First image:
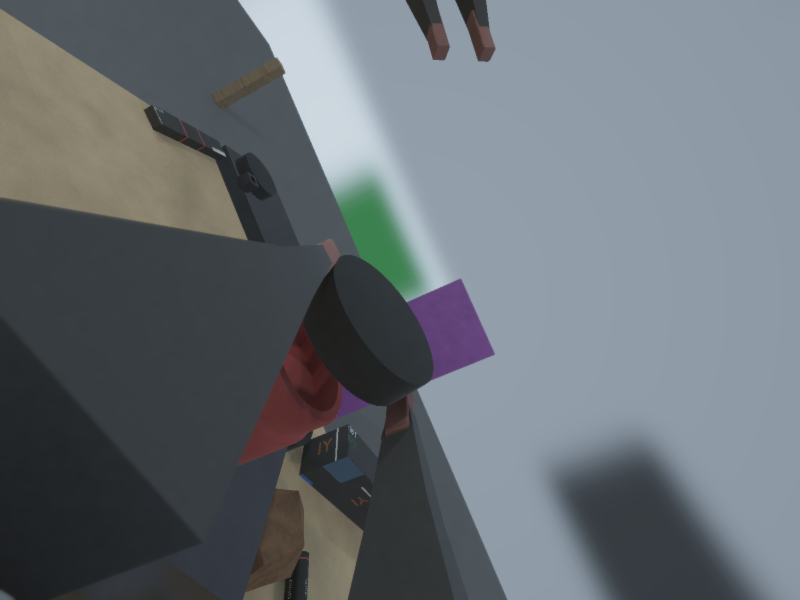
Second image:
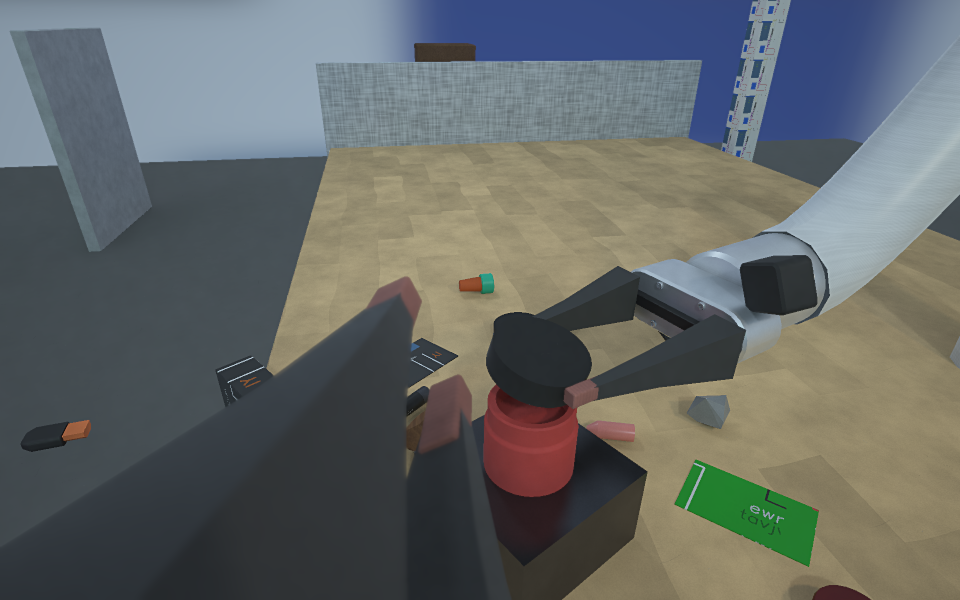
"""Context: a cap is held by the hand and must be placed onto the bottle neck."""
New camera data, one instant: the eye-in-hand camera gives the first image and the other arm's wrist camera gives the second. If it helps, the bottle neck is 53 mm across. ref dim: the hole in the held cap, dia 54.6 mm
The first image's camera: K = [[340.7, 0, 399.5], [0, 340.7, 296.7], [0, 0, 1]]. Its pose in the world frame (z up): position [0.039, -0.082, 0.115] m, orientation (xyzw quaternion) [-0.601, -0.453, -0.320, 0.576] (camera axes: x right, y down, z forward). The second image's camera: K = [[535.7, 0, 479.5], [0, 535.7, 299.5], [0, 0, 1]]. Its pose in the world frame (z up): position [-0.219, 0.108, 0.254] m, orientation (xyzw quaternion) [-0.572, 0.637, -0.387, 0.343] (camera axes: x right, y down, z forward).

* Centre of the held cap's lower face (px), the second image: (534, 370)
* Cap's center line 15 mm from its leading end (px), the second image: (541, 350)
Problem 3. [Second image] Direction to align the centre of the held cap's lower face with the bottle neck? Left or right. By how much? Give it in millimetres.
0 mm
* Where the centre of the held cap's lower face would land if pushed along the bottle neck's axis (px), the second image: (532, 399)
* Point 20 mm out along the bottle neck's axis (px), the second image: (534, 371)
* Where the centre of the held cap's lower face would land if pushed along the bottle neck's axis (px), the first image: (310, 358)
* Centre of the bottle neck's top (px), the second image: (532, 399)
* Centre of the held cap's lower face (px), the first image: (357, 338)
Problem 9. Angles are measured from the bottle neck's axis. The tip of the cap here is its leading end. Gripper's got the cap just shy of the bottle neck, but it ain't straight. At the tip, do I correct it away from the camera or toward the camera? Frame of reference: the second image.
Toward
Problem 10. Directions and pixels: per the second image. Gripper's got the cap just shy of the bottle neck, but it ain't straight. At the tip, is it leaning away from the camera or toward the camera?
Away
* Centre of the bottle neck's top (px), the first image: (310, 358)
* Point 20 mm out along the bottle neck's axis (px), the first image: (354, 339)
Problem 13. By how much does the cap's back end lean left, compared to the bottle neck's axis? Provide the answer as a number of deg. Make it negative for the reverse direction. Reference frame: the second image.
-13.9
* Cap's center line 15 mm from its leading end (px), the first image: (386, 317)
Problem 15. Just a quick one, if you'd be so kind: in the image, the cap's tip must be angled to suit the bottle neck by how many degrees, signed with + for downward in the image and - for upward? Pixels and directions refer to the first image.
-10.0°
